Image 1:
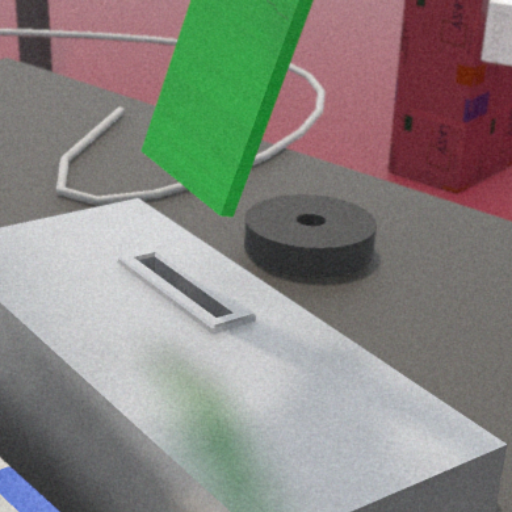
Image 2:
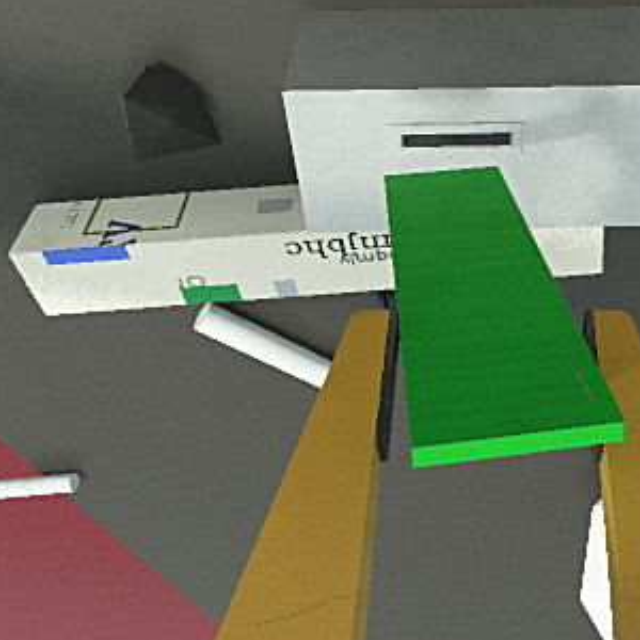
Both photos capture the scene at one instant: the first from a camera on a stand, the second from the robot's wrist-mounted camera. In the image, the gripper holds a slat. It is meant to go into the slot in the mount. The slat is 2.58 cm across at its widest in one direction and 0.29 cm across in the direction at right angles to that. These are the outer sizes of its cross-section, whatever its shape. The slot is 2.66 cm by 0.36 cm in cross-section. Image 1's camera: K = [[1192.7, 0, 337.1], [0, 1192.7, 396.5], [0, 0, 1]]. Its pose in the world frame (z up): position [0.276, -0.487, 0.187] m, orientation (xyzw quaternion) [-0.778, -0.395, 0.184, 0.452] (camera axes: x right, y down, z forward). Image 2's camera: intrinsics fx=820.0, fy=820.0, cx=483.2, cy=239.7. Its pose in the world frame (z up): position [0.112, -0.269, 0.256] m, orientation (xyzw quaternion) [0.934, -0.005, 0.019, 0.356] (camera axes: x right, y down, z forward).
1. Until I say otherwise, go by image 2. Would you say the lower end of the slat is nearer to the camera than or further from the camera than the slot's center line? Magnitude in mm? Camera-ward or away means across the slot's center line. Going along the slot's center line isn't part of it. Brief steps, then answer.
Image 2: tip at (441,176), slot at (457,141)
Image 1: tip at (185,183), slot at (184,283)
Let g be the gap along the axis, d the offset away from image 2's camera, and s the offset to the right in image 2
s ≈ -3.7 mm
In image 2 it looks 7.7 mm out along the axis: 0.57 g + 0.82 d + 0.01 s = 7.7
In image 1 it looks 17.2 mm out along the axis: 0.89 g - 0.23 d - 0.38 s = 17.2
Solving: g = 17.1 mm, d = -2.5 mm
=> nearer, 2.5 mm
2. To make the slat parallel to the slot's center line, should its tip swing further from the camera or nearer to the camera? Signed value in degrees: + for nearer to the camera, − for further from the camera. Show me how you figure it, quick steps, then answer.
Tip at (441,176)
50 mm back along its center line: (470,273)
If it were straight, that would be at (441,344)
The difference has a component of 59.8 px nearer to the camera
At about 3.93 px/mm, that's 59.8 / 3.93 = 15.2 mm
Its back end leans asin(15.2 / 50) = 18° that way, so its tip points further from the camera
=> 18
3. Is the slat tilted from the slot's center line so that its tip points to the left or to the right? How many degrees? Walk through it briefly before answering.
Tip at (441,176)
50 mm back along its center line: (470,273)
If it were straight, that would be at (441,344)
The difference has a component of 29.0 px to the right
At about 5.7 px/mm, that's 29.0 / 5.7 = 5.1 mm
Its back end leans asin(5.1 / 50) = 6° that way, so its tip points to the left
=> left, 6 deg
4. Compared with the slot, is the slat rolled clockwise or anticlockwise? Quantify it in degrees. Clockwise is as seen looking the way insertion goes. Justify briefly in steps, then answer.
Across its tip, its midline runs from (384,181) to (498,171)
Matched to the slot, that would run from (384,180) to (498,172)
So it's rolled about 1° anticlockwise
=> anticlockwise, 1 deg
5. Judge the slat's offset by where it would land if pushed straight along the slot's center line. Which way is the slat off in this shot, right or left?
It's off to the left.
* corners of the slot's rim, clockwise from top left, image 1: (137,257), (154,253), (235,310), (217,315)
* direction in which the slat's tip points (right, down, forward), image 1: [-0.37, 0.84, 0.40]
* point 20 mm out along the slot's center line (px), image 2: (458,192)
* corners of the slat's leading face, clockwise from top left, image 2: (383,175), (497,165), (498,177), (385,187)
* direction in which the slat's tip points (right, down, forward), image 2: [-0.14, -0.40, 0.90]
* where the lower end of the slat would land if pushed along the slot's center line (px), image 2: (441,133)
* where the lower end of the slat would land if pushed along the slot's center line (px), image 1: (185,272)
